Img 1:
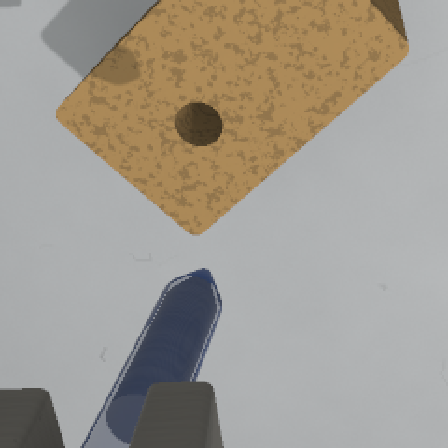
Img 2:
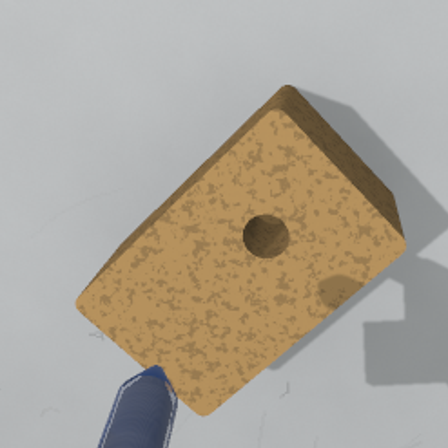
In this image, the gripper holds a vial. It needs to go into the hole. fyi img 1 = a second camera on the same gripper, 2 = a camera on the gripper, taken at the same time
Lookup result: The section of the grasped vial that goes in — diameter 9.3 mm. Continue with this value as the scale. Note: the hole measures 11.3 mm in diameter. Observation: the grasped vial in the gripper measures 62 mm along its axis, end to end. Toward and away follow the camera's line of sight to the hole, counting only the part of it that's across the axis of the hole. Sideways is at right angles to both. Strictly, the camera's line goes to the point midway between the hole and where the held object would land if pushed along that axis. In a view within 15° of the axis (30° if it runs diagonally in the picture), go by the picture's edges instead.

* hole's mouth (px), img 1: (199, 124)
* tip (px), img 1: (204, 274)
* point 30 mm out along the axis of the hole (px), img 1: (172, 183)
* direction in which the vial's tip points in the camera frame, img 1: [0.08, -0.39, 0.92]
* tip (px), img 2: (156, 371)
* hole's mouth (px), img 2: (265, 236)
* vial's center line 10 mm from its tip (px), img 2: (145, 407)
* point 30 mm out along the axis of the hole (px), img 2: (252, 284)
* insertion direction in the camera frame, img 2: [0.03, -0.39, 0.92]
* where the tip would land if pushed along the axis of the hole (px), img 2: (215, 242)
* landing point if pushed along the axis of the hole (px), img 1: (250, 119)
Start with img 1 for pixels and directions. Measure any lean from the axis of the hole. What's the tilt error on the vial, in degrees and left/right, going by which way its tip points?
4° right
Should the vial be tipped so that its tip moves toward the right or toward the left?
Its tip should move toward the left.
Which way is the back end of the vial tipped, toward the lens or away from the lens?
Toward the lens
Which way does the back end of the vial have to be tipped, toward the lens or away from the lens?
Away from the lens
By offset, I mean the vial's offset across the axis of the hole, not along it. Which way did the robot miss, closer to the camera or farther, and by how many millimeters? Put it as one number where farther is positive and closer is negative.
-6.0 mm
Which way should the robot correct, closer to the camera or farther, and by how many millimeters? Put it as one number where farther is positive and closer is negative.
+6.0 mm
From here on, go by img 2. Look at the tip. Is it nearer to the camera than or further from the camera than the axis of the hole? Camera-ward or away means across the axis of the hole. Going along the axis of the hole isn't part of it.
further
